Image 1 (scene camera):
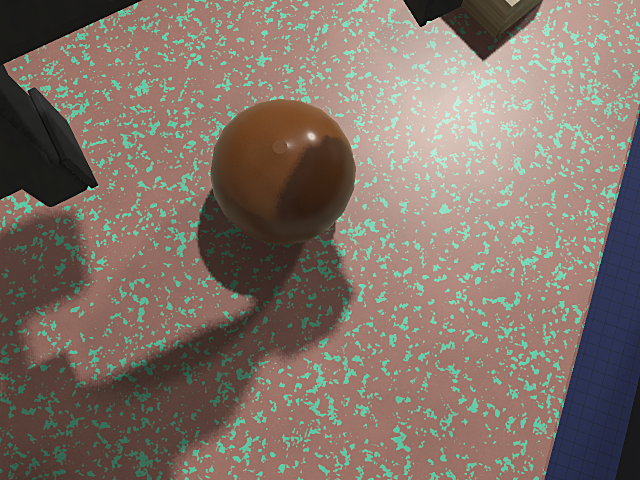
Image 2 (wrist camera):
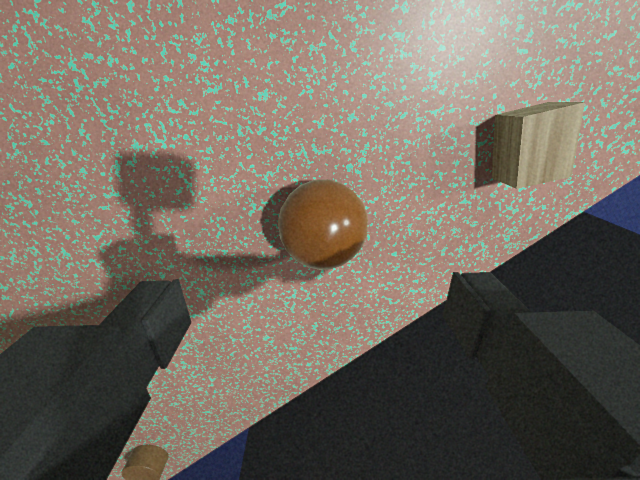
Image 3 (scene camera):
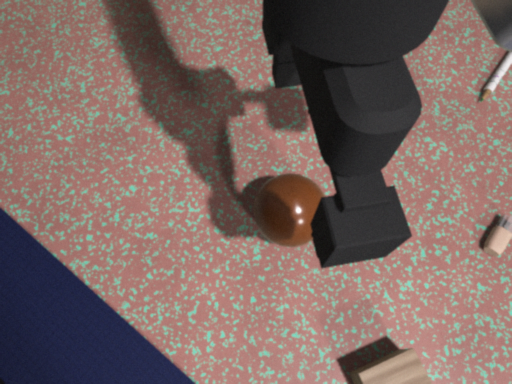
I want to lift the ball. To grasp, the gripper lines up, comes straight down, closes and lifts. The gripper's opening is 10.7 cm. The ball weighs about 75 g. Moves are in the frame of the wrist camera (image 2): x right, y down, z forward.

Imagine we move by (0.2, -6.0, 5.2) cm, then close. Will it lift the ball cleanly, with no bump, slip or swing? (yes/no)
no

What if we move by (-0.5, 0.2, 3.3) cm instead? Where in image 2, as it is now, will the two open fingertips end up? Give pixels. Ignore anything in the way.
(206, 291) and (408, 285)

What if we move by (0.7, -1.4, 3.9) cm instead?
(232, 260) and (426, 255)

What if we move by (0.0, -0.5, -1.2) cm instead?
(169, 294) and (462, 286)

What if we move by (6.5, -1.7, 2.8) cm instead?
(341, 255) and (549, 250)

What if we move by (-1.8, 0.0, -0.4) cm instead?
(137, 302) and (407, 294)
